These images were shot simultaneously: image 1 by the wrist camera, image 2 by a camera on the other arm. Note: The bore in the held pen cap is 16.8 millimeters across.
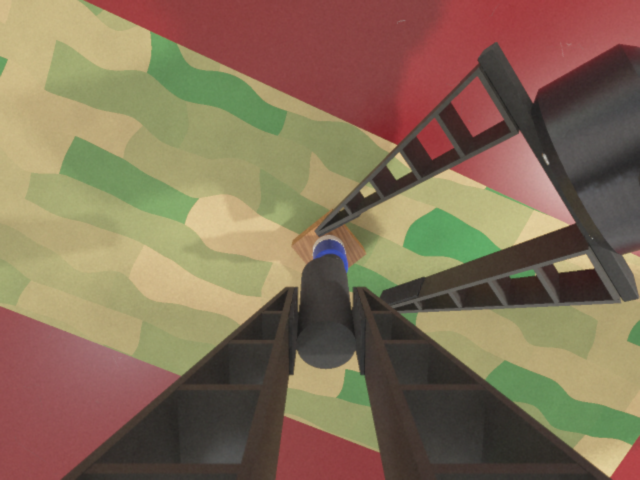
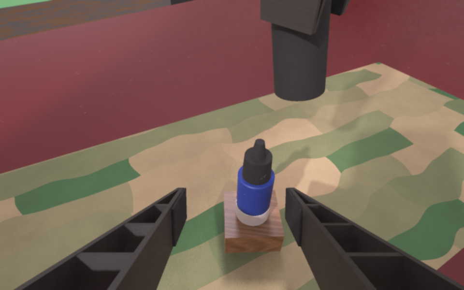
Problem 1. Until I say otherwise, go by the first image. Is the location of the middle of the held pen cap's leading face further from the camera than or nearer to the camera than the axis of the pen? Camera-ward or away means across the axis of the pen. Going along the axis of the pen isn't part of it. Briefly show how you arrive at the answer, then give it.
The first image: leading end at [324, 276], pen at [331, 280]
The second image: leading end at [299, 90], pen at [260, 141]
Let g be the gap along the axis, d the offset away from the first image's camera, and s the offset to the right in the first image
s ≈ -3.2 mm
In the first image it looks -1.9 mm out along the axis: 0.34 g + 0.94 d + 0.02 s = -1.9
In the second image it looks 21.3 mm out along the axis: 0.77 g + 0.26 d - 0.58 s = 21.3
Solving: g = 29.5 mm, d = -12.6 mm
Final answer: nearer

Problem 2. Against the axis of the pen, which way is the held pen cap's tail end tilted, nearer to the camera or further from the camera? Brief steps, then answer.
Leading end at [324, 276]
30 mm back along its center line: [325, 319]
If it were straight, that would be at [325, 305]
The difference has a component of 15.0 px further from the camera
At about 2.69 px/mm, that's 15.0 / 2.69 = 5.6 mm
Its tail end leans asin(5.6 / 30) = 11° that way, so its leading end points nearer to the camera
Final answer: further
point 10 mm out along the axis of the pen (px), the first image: [332, 288]
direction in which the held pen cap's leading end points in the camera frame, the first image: [0.00, -0.39, 0.92]
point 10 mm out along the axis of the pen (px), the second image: [261, 124]
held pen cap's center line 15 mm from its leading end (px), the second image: [299, 51]
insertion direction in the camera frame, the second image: [-0.02, 0.74, 0.67]
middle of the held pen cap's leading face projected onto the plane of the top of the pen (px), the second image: [287, 147]
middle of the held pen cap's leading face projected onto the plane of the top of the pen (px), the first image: [323, 256]

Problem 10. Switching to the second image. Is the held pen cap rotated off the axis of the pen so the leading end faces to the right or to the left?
right

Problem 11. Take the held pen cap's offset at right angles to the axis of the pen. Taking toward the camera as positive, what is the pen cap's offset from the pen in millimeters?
1.3 mm

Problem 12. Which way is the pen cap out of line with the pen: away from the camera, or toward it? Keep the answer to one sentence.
It is out of line toward the camera.
